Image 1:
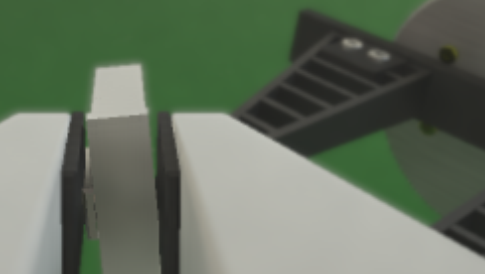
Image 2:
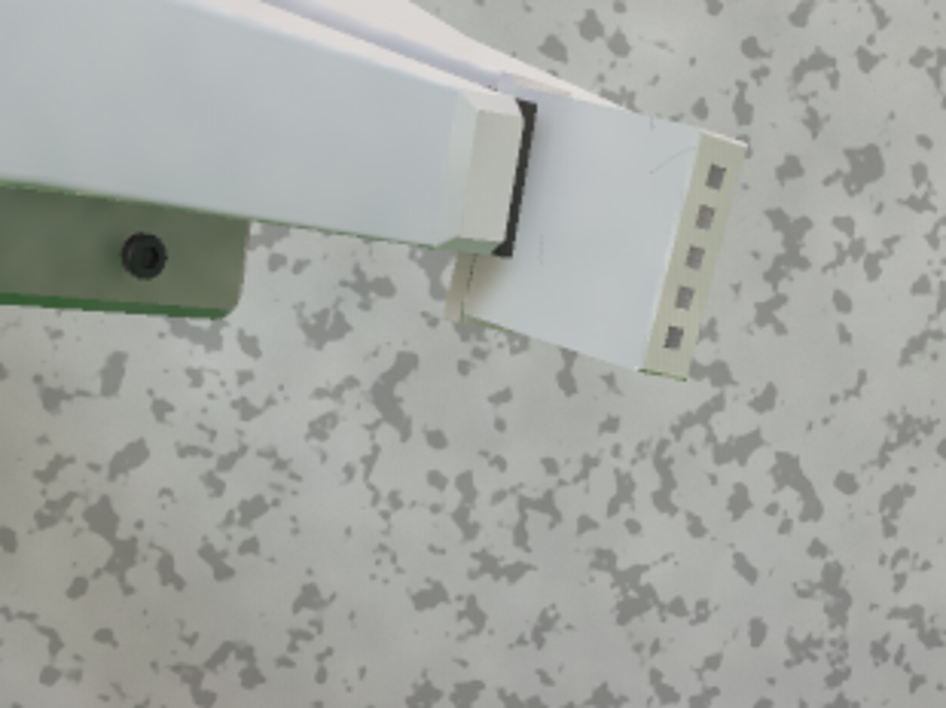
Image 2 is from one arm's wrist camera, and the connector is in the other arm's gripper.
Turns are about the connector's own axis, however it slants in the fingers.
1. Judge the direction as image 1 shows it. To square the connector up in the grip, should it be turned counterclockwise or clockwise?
clockwise
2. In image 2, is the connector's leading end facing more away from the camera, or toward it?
toward
